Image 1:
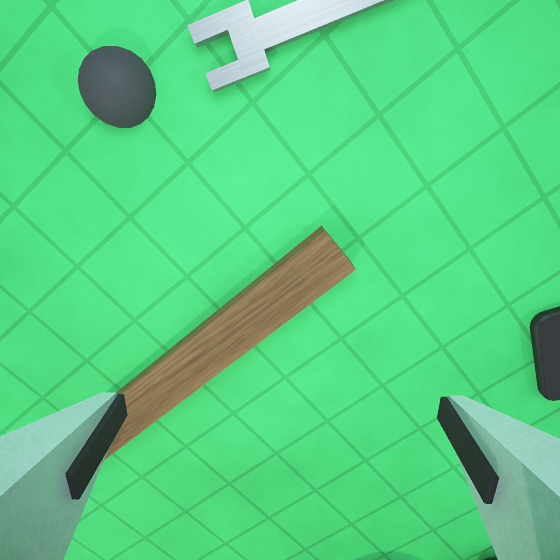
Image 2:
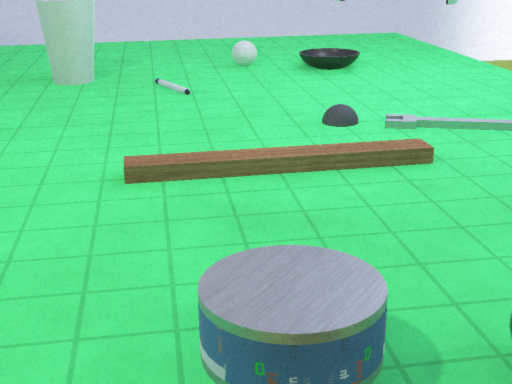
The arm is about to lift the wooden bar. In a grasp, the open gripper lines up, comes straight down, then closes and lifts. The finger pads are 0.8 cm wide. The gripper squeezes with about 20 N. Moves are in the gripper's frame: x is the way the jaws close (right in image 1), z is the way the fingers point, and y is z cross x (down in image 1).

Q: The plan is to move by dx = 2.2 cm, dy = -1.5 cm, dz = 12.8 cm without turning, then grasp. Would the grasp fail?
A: Yes
